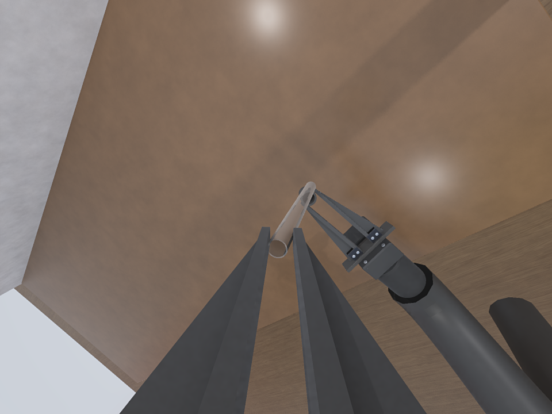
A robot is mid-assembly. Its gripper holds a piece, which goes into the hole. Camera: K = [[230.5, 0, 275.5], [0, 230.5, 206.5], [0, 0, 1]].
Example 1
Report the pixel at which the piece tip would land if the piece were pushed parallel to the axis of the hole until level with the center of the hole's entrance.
(308, 183)
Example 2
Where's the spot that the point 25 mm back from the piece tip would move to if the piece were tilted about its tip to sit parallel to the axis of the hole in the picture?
(313, 189)
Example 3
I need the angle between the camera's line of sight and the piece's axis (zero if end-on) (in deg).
14.3
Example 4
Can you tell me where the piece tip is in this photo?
(310, 186)
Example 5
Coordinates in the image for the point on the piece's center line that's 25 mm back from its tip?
(307, 192)
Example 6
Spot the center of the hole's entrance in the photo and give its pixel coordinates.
(308, 198)
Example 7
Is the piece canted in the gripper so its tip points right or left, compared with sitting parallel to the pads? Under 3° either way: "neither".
right
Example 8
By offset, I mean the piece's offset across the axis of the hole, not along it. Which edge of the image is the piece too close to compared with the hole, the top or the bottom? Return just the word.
top
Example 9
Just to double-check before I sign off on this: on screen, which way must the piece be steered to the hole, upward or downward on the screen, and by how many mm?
Downward, 17.7 mm
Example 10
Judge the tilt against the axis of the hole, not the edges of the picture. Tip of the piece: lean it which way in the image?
Left
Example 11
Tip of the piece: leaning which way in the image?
Right
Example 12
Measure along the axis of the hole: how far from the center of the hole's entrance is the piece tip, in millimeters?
Hard to tell when looking along the axis: about 3 to 32 mm. A side view would help.
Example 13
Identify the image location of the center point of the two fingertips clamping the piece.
(281, 234)
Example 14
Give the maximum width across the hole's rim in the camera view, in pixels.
12
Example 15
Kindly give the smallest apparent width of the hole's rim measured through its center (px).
12
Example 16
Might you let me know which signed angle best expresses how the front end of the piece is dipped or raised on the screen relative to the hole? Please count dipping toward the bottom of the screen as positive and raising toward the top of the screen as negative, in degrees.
-5.3°
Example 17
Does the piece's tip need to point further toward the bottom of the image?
Yes
